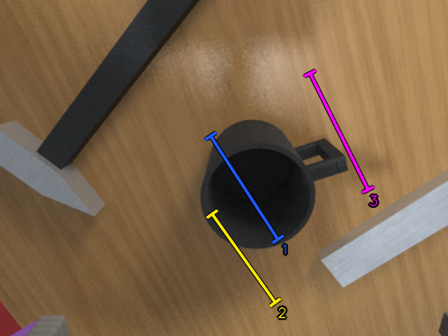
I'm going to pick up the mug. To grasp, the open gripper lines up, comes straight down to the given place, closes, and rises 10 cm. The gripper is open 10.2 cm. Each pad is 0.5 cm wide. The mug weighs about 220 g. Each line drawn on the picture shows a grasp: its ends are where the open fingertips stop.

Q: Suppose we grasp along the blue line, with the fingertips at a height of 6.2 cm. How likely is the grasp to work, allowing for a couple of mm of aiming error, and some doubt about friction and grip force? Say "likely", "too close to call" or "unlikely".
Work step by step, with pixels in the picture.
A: Open fingertips: [210, 136] and [277, 239]
Way in: clear.
The fingers overlap it by 2.8 cm from their tips.
Width at the pads: 7.7 cm
Once gripped, the pads press on it about 10° from head-on.
Weight: about 220 g
Center of mass: [260, 172], 1.5 cm horizontally from the middle of where it's gripped
The pads can hold that.
Answer: likely
